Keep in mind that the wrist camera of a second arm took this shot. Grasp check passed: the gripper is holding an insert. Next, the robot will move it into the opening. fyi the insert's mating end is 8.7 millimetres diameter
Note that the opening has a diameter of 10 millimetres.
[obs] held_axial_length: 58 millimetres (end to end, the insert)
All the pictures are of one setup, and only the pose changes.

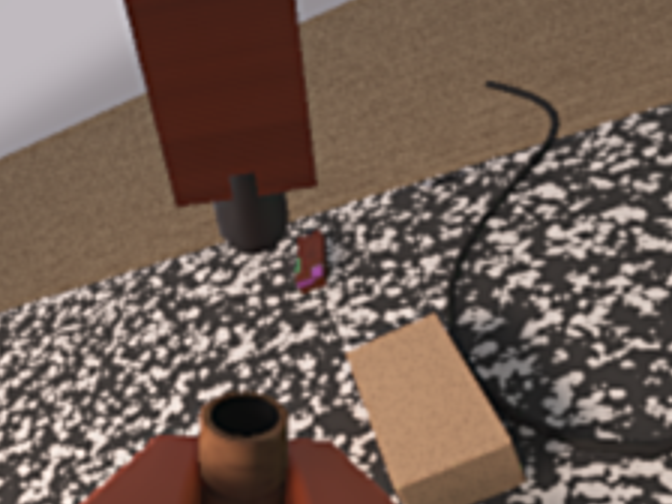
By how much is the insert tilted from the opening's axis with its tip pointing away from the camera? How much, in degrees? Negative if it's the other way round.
11.4
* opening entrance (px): (244, 415)
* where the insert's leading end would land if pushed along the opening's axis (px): (252, 419)
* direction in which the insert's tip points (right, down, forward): [0.18, 0.79, 0.58]

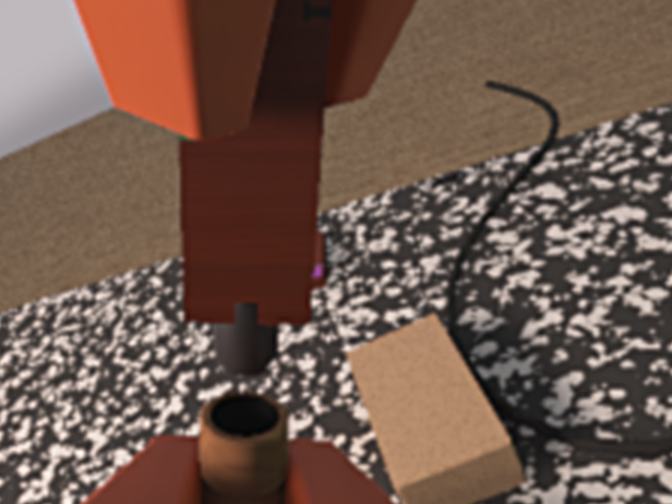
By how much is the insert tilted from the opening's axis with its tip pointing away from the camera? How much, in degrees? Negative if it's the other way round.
0.0
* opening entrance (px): (244, 415)
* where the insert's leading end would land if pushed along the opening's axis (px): (244, 415)
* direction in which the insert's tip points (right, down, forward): [0.00, 0.90, 0.43]

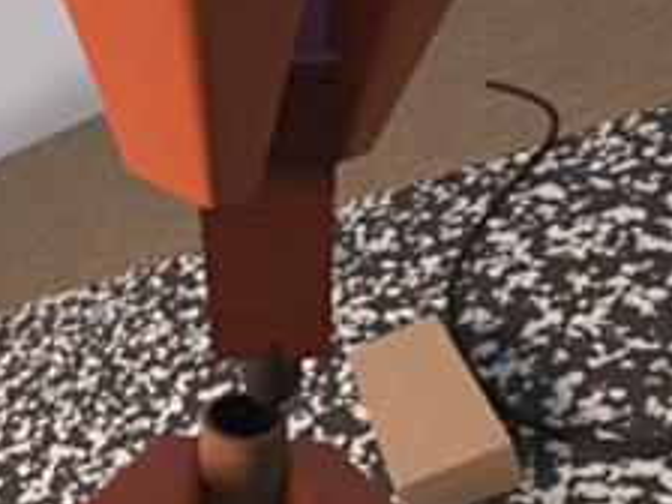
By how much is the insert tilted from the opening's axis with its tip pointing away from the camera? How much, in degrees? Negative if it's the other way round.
4.4
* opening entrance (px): (244, 415)
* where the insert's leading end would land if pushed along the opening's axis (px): (271, 399)
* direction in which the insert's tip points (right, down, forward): [0.06, 0.87, 0.49]
